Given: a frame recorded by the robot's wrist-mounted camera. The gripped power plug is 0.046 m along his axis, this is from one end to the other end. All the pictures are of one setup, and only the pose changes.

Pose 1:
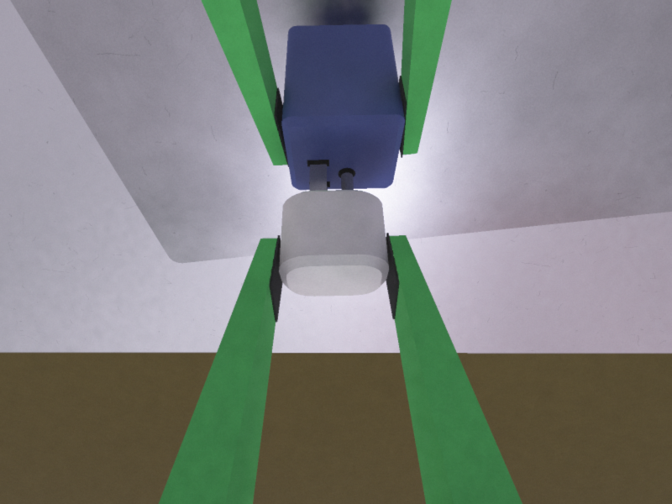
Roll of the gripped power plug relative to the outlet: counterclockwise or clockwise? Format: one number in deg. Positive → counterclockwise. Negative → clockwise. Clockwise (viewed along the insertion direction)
0

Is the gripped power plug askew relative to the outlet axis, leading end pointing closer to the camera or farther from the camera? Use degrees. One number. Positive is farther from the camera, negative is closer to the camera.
0

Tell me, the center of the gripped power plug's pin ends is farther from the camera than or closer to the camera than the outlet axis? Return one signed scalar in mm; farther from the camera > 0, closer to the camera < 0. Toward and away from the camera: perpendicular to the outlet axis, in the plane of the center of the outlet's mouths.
0
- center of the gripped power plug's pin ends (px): [332, 175]
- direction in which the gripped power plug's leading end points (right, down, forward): [-0.02, -0.87, 0.49]

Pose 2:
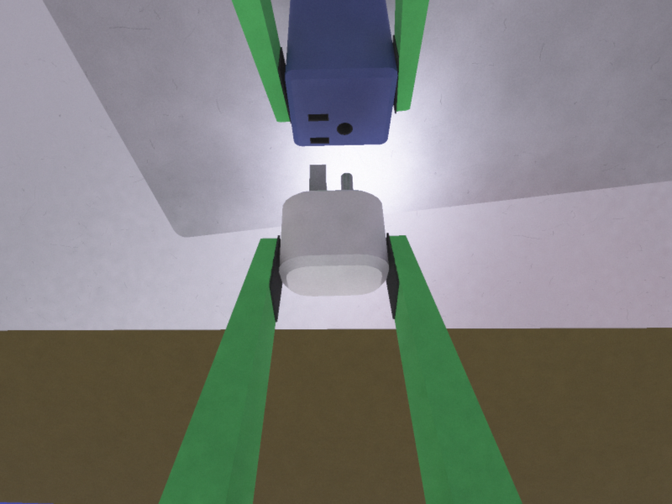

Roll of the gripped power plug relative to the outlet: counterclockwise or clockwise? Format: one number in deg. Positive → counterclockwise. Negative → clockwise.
0

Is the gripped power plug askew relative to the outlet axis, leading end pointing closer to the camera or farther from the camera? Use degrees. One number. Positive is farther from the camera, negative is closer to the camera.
0

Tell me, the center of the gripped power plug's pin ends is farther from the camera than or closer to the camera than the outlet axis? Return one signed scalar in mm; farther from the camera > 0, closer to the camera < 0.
0
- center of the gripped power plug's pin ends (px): [331, 176]
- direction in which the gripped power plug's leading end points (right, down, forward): [-0.03, -0.87, 0.49]

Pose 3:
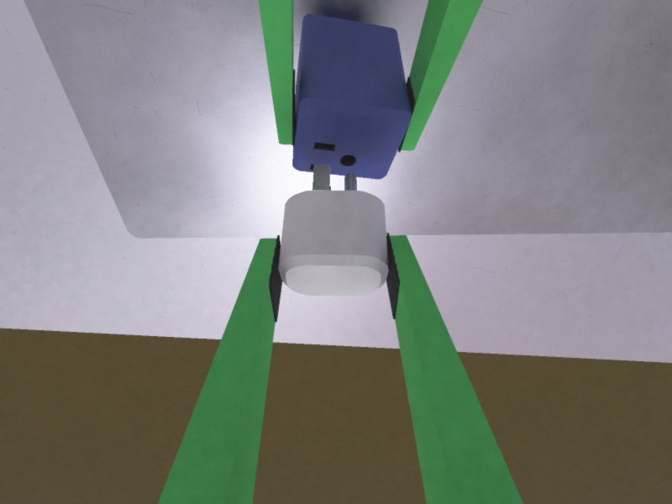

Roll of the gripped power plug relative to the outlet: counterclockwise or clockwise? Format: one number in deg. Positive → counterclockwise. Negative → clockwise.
11

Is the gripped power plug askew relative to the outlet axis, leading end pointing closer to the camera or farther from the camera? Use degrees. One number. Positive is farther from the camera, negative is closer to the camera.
0

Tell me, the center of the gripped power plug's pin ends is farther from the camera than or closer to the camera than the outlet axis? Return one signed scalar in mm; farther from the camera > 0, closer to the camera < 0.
-3
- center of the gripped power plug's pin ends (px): [335, 176]
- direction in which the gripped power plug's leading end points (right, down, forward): [0.02, -0.87, 0.49]

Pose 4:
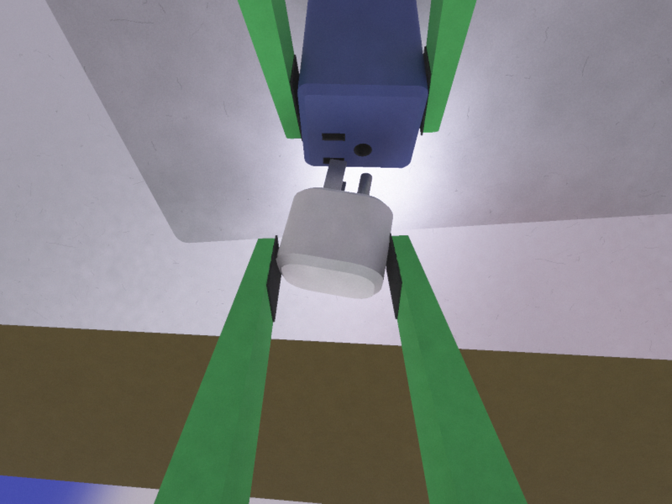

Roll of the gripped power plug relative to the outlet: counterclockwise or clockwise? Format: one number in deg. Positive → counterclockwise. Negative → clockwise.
0

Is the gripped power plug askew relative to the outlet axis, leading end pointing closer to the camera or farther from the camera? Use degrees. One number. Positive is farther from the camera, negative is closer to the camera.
-3

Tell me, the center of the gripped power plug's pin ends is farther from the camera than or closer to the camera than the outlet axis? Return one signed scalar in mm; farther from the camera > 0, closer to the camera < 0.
7
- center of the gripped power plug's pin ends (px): [351, 173]
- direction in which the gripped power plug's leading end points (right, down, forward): [0.19, -0.89, 0.42]

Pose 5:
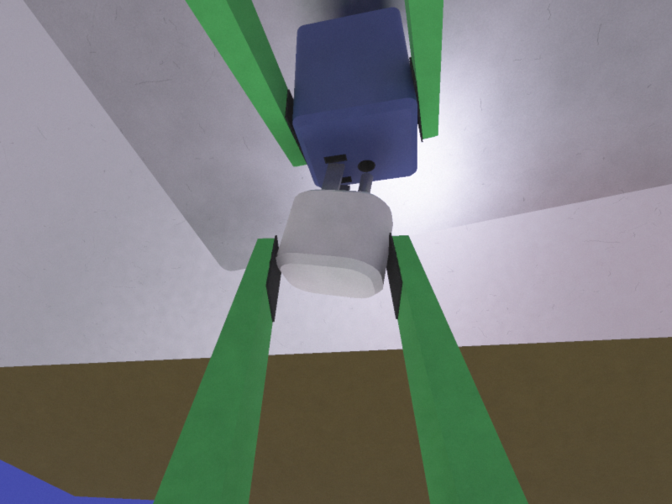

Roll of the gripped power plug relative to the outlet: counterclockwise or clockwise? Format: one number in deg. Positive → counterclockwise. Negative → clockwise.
1

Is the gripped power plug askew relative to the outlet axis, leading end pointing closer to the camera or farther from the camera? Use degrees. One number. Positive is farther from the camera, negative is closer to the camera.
-1

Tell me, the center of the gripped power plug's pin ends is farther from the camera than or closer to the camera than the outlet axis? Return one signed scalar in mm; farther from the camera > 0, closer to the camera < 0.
2
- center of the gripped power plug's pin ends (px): [352, 175]
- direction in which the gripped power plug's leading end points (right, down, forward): [0.20, -0.87, 0.45]

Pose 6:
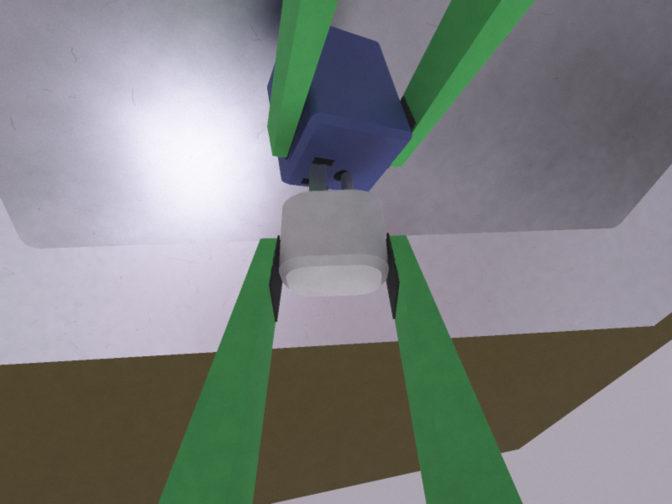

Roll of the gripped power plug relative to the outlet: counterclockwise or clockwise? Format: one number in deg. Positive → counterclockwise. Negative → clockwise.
27

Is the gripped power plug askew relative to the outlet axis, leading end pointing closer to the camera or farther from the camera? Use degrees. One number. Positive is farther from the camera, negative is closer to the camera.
5

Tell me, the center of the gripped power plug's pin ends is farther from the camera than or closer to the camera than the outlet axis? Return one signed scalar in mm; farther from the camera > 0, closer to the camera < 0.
-2
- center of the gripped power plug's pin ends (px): [332, 175]
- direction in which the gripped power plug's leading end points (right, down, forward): [-0.02, -0.87, 0.49]

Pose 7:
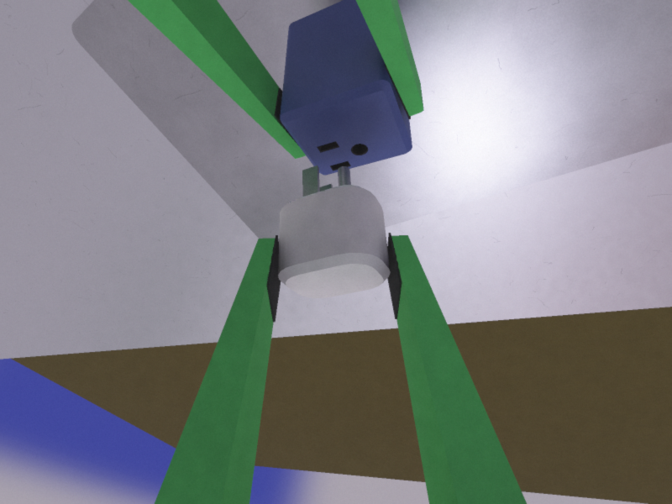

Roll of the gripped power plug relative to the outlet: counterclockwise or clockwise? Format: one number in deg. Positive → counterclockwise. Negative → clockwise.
1

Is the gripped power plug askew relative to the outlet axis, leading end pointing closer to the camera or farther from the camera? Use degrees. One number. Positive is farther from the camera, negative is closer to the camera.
0

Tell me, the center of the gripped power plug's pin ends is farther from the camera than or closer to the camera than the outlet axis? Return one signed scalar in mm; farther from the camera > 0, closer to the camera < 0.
-2
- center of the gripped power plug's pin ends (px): [329, 173]
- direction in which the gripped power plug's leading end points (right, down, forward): [-0.04, -0.89, 0.45]

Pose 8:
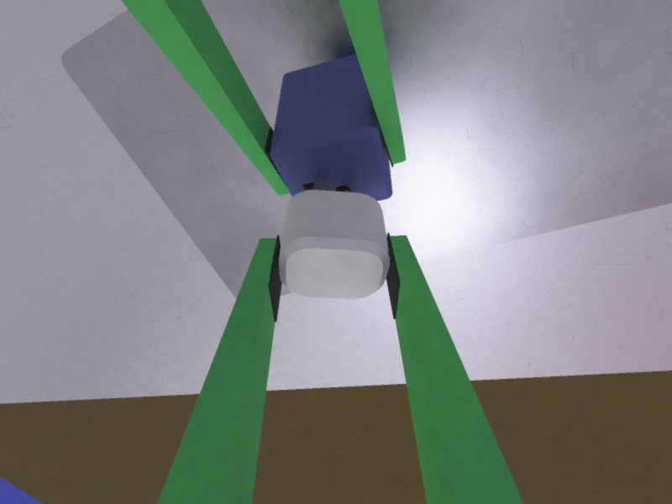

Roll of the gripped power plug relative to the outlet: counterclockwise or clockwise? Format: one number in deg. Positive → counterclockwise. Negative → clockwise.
-21

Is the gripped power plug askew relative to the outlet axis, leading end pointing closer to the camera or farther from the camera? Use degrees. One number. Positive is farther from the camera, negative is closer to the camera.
10

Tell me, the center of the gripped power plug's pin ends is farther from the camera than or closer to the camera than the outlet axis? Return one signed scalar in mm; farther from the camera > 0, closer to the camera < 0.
-2
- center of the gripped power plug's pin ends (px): [333, 192]
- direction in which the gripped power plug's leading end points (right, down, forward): [-0.01, -0.70, 0.71]
